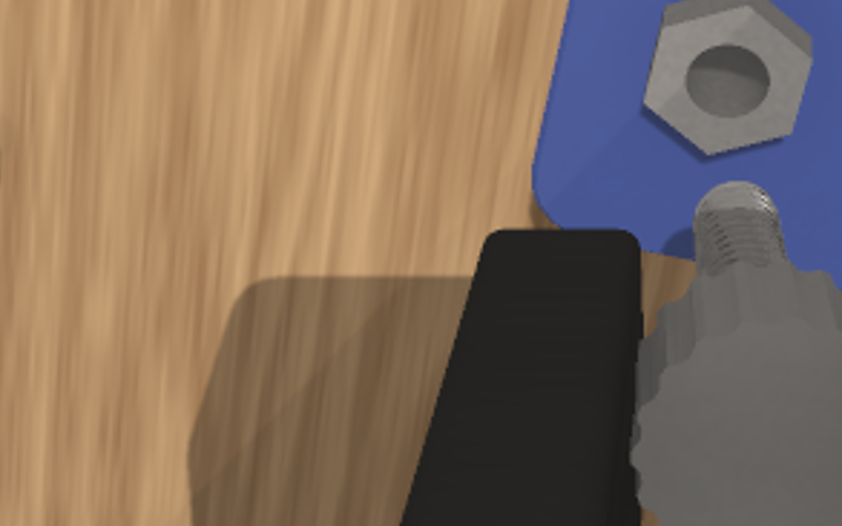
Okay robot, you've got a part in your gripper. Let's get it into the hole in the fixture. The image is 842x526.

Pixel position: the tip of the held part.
[735, 219]

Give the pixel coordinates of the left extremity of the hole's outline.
[685, 80]

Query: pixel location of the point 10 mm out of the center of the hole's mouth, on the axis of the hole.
[723, 161]

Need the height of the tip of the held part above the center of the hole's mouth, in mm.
15.3 mm

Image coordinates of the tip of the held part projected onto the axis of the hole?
[721, 210]

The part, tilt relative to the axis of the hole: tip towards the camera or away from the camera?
away

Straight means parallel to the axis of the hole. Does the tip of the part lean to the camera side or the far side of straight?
It leans to the far side, by 10°.

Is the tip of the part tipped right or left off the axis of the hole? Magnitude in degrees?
left, 6°

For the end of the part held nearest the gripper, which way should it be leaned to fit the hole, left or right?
left

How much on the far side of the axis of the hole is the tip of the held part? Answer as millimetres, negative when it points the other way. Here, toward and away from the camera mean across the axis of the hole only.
0.7

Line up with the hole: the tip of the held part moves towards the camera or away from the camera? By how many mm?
towards, 0.7 mm
